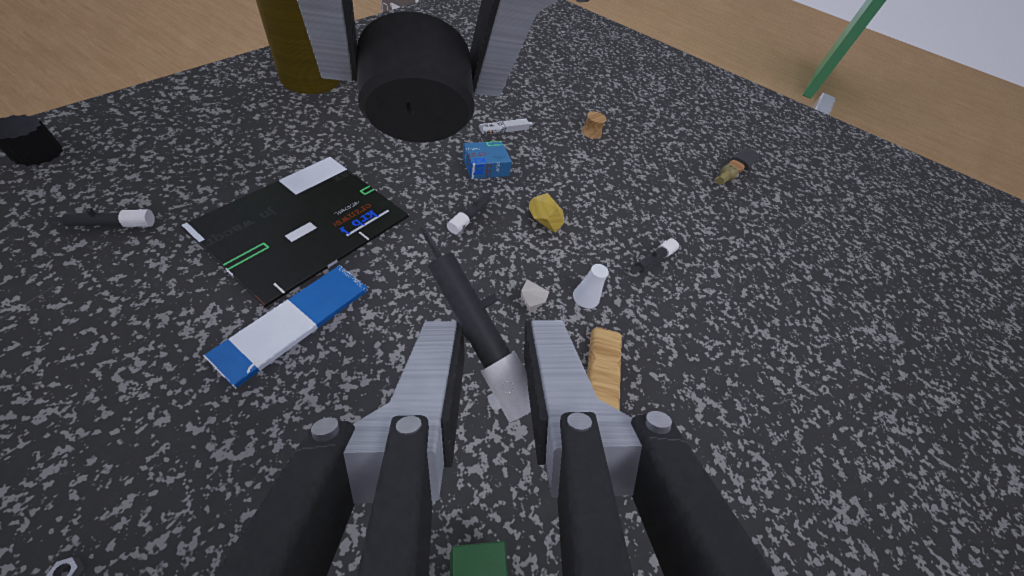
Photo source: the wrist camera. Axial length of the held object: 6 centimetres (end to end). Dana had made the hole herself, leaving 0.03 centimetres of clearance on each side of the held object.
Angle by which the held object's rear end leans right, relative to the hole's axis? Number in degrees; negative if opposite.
25
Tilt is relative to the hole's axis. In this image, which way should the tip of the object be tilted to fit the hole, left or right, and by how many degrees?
Right, 25 degrees
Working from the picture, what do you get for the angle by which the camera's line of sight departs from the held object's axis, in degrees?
69
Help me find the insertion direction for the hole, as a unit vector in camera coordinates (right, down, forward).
[-0.10, -0.97, 0.21]
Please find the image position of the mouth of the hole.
[408, 108]
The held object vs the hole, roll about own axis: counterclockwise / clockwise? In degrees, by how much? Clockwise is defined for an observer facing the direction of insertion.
12° counterclockwise
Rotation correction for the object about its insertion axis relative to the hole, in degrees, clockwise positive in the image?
+12
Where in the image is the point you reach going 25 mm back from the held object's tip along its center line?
[464, 301]
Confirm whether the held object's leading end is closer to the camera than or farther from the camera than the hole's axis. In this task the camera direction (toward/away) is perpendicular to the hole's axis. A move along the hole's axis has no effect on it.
closer
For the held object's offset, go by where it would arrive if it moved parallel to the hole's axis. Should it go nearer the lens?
No
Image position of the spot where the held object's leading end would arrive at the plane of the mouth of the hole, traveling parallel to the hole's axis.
[416, 105]
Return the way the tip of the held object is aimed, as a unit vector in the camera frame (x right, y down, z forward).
[-0.50, -0.85, 0.13]
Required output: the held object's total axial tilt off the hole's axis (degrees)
25
